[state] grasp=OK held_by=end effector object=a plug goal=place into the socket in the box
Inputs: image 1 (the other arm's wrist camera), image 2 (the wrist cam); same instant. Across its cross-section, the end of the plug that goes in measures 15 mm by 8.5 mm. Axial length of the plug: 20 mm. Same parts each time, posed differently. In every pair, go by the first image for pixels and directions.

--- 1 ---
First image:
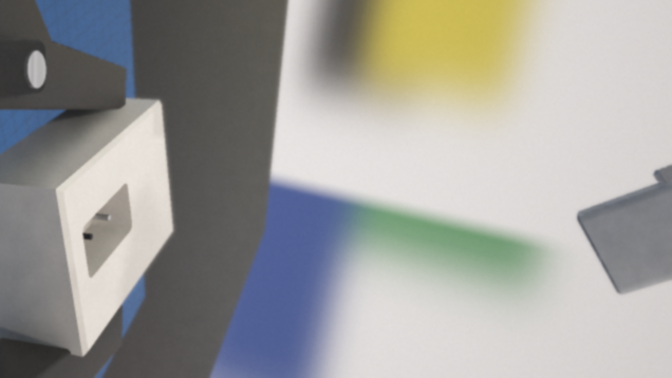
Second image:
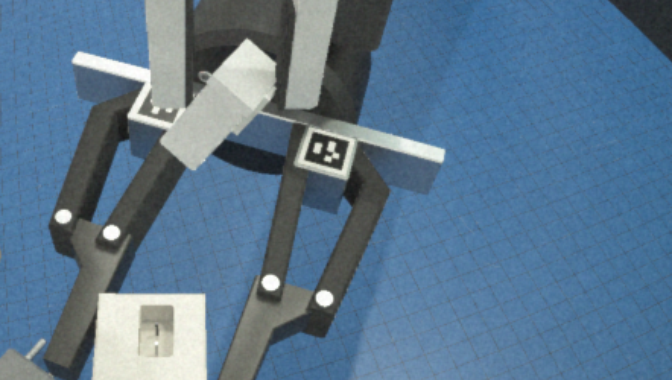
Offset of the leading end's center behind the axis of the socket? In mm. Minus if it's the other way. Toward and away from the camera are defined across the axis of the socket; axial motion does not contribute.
-9
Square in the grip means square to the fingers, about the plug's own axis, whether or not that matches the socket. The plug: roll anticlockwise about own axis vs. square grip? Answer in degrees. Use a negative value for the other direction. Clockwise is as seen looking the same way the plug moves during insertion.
-29.2
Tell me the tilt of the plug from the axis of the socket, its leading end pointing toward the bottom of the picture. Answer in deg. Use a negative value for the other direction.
26.8
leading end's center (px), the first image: [595, 249]

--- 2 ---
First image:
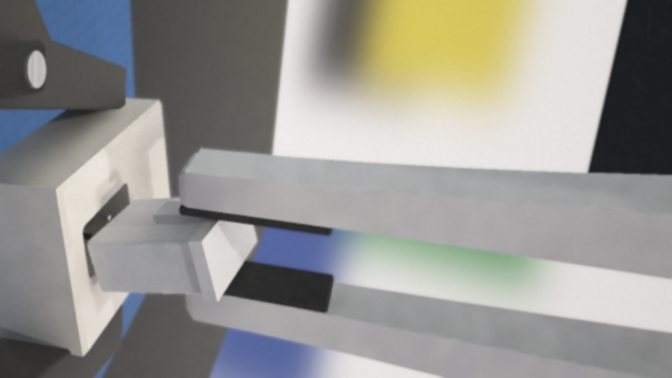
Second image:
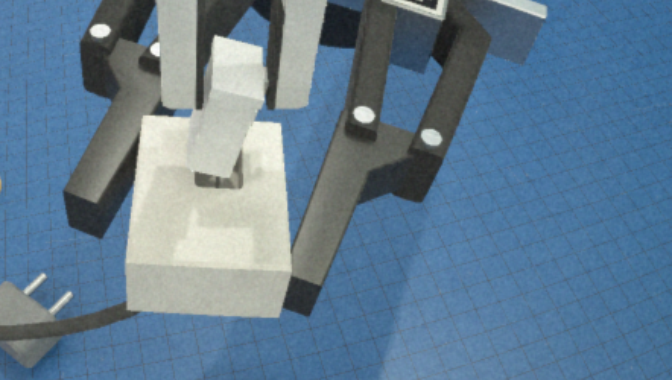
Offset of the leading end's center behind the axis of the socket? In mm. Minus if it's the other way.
1
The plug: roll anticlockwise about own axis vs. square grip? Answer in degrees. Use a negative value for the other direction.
-3.9
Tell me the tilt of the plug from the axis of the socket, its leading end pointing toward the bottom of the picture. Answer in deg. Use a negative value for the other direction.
7.2
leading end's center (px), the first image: [118, 243]

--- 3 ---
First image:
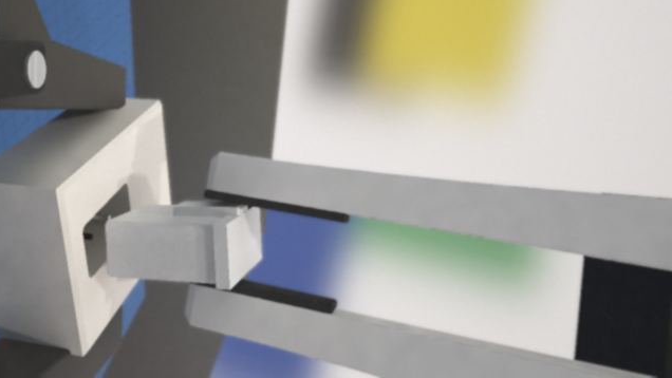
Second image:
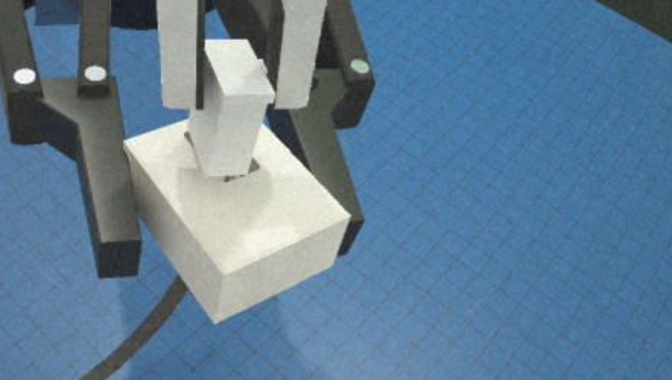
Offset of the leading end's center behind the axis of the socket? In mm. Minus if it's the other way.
2
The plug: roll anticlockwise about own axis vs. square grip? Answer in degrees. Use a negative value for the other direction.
12.9
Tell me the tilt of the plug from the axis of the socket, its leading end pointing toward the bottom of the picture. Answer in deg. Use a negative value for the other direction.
4.7
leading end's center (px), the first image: [128, 238]

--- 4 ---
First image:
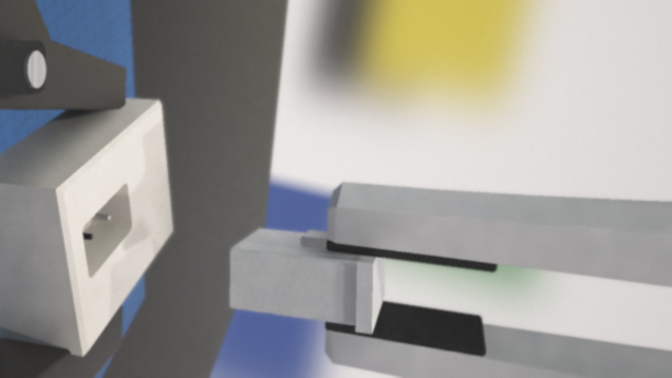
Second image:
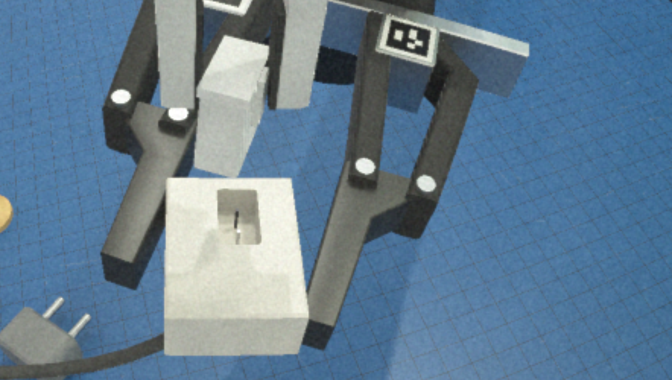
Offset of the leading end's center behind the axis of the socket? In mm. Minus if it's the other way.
3
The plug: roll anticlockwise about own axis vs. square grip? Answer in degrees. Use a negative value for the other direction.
-18.7
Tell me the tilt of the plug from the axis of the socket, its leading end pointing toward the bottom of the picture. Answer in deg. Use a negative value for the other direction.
1.1
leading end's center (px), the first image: [244, 265]

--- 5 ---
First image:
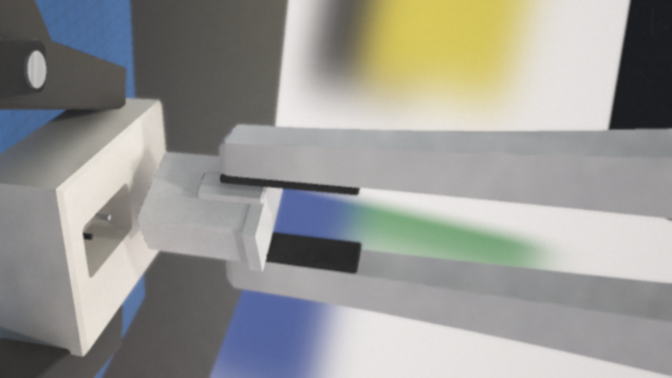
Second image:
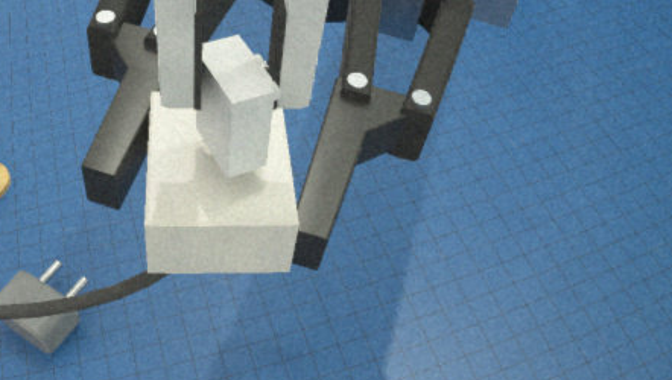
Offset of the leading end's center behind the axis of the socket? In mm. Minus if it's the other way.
8
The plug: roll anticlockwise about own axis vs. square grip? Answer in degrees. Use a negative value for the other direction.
22.3
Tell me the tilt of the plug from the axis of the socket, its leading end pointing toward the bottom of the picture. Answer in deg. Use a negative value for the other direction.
0.0
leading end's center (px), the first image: [156, 199]
